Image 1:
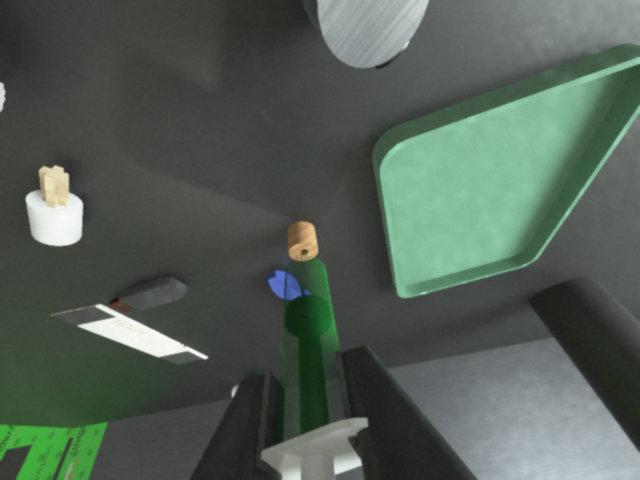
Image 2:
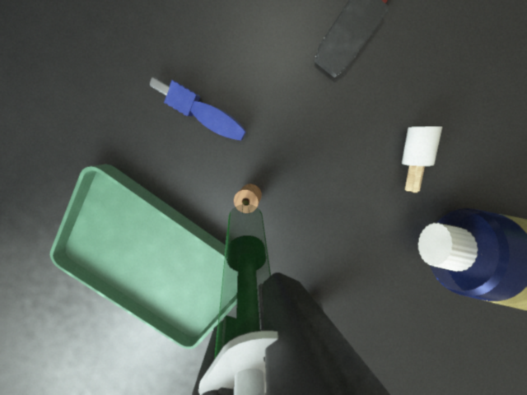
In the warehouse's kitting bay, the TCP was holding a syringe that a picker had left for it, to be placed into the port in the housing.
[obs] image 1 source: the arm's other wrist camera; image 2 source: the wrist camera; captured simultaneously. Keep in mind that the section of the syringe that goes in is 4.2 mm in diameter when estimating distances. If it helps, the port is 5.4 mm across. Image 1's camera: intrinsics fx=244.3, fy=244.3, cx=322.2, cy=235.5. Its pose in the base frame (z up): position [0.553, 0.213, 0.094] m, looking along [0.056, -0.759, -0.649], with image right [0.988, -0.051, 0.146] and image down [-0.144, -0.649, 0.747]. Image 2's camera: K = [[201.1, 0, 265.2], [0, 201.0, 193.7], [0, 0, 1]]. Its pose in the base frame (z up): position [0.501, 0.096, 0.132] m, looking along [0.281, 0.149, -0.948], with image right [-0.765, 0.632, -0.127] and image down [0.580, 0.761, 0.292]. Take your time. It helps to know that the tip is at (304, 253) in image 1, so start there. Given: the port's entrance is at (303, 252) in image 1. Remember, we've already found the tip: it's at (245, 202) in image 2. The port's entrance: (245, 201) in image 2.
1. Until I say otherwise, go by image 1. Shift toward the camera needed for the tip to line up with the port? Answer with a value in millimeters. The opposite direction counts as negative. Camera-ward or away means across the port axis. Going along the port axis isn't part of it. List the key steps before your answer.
Image 1: tip at (304, 253), port at (303, 252)
Image 2: tip at (245, 202), port at (245, 201)
Let g be the gap along the axis, d the offset away from image 1's camera, and s the offset to the right in image 1
s ≈ 0.3 mm
In image 1 it looks 0.5 mm out along the axis: 0.79 g + 0.61 d = 0.5
In image 2 it looks 0.0 mm across the axis (right is positive): -0.95 d - 0.33 s = 0.0
Solving: g = 0.7 mm, d = -0.1 mm
Final answer: -0.1
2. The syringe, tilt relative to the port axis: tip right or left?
Right
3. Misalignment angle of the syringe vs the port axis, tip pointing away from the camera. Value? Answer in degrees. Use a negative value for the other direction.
19
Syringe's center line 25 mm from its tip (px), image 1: (306, 285)
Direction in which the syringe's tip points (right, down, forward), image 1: [-0.10, -0.50, 0.86]
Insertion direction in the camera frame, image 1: [-0.15, -0.75, 0.65]
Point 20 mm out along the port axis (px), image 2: (237, 214)
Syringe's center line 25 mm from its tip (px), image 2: (245, 228)
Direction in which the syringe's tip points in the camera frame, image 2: [-0.10, -0.50, 0.86]
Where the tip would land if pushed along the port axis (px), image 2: (245, 202)
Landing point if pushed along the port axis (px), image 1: (304, 251)
